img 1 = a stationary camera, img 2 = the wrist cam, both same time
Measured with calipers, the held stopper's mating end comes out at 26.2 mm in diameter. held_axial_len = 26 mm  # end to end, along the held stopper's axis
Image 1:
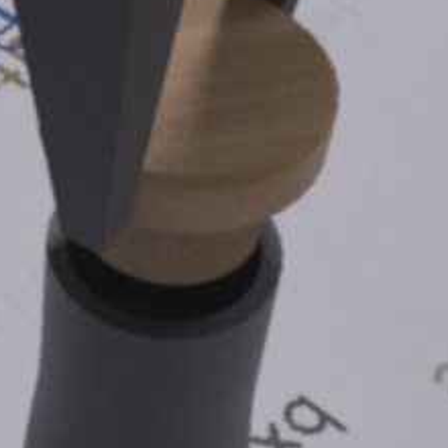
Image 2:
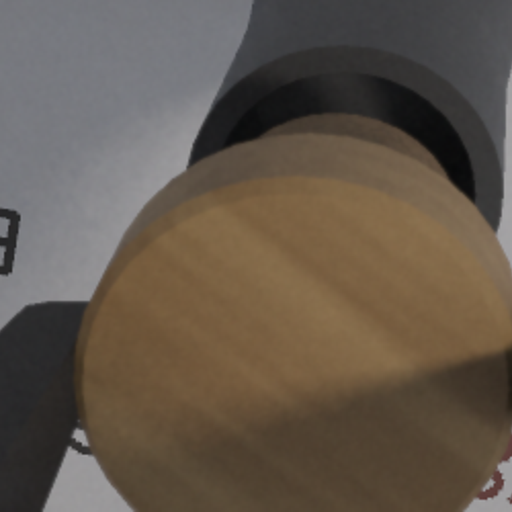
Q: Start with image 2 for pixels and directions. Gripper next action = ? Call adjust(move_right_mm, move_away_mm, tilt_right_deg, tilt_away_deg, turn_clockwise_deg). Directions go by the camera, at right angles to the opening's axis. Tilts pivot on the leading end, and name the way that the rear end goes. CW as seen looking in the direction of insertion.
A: adjust(0.0, -0.2, 0, 0, 0)
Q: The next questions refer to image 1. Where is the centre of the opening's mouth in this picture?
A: (163, 244)
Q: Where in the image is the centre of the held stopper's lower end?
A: (169, 213)
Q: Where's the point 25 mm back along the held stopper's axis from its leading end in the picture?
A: (187, 81)
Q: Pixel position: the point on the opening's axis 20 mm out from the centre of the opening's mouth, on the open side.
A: (176, 145)
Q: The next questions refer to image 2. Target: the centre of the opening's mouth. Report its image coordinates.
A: (344, 194)
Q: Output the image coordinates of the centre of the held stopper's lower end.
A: (336, 229)
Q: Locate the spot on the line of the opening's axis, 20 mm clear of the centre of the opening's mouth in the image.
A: (319, 300)
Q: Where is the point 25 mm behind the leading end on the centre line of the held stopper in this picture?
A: (299, 379)
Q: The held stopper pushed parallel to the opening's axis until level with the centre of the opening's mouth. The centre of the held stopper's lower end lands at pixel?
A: (344, 196)
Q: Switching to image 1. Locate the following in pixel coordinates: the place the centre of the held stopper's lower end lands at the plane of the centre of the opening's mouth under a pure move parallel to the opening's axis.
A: (164, 245)
